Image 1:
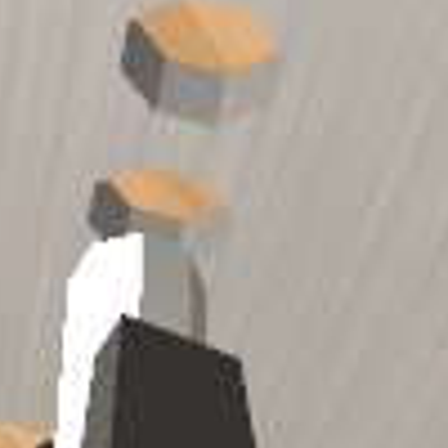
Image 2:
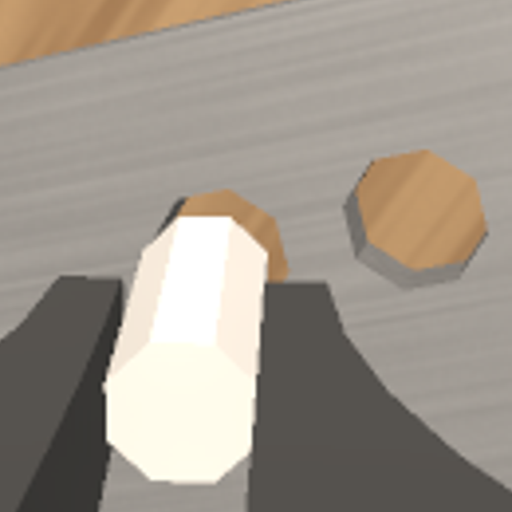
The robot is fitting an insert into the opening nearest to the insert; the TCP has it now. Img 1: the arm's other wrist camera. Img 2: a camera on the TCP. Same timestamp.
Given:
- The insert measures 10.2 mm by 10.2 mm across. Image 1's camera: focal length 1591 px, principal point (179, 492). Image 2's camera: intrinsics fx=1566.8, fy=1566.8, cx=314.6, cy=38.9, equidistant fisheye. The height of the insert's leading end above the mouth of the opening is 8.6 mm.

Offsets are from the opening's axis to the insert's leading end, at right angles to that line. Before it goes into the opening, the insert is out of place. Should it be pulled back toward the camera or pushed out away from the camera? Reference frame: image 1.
Pushed out

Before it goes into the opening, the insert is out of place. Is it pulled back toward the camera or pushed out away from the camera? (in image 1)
Pulled back

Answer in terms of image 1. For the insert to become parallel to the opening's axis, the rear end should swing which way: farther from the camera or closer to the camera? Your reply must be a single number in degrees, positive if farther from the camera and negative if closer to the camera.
11

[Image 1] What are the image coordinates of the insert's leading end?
(137, 286)

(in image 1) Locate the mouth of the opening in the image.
(159, 220)

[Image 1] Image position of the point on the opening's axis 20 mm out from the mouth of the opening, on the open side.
(119, 410)

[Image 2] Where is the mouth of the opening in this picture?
(219, 257)

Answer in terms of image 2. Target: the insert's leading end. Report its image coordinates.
(205, 275)

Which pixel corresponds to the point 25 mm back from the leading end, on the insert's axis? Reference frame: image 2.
(184, 399)

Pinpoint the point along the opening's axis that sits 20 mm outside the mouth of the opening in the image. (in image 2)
(151, 327)

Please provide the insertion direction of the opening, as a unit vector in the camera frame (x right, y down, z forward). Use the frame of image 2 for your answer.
[0.20, -0.14, 0.97]

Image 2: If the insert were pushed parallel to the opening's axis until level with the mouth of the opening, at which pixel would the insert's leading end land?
(231, 248)

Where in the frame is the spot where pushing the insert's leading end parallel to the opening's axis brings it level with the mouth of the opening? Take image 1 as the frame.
(154, 208)

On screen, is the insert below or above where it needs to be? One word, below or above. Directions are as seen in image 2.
above

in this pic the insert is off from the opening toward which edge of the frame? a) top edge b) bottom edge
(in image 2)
a
